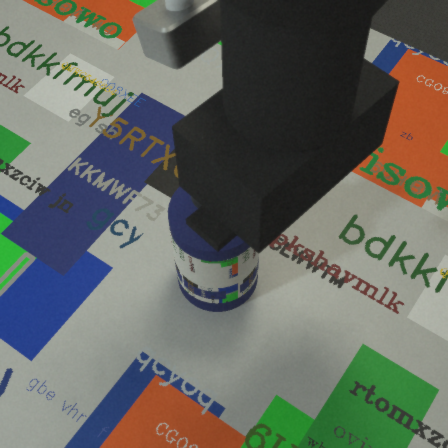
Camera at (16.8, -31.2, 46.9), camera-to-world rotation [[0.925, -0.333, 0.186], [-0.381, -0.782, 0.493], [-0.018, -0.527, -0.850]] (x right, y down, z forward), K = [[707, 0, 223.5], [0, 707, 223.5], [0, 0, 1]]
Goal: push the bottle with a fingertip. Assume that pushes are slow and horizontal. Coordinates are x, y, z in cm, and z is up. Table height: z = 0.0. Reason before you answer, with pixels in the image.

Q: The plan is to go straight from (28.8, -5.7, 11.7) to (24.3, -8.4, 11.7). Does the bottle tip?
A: Center of mass: (215, 239)
Path: (256, 138) to (206, 193)
The push is 11.7 cm up, and the edge of the base is 3.0 cm past the center of mass.
Tipping takes table friction over about 0.3, and most tables have more.
Answer: Yes.
